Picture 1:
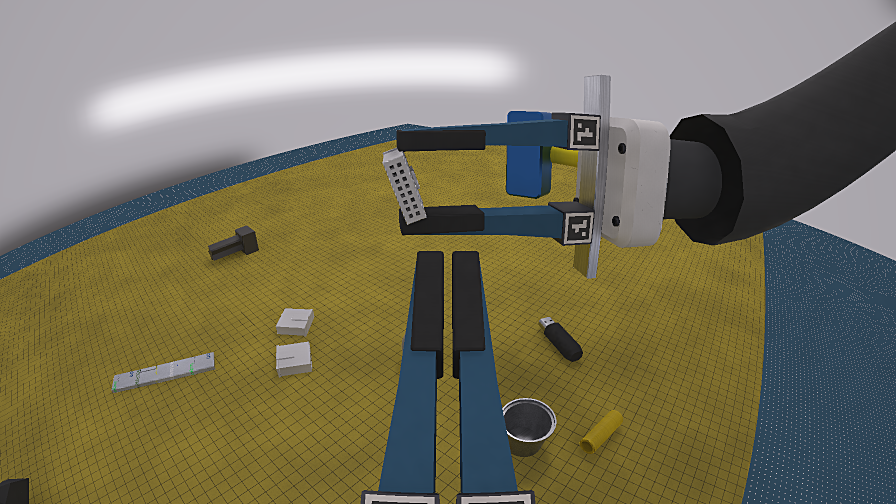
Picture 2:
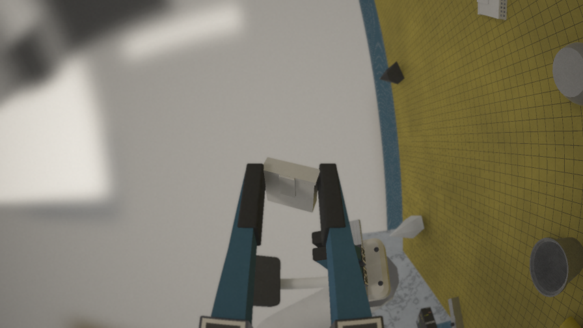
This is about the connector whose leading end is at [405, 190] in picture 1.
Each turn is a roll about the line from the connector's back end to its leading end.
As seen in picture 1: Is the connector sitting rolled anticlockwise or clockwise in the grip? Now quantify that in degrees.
19.0 degrees anticlockwise

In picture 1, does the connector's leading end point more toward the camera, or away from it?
toward
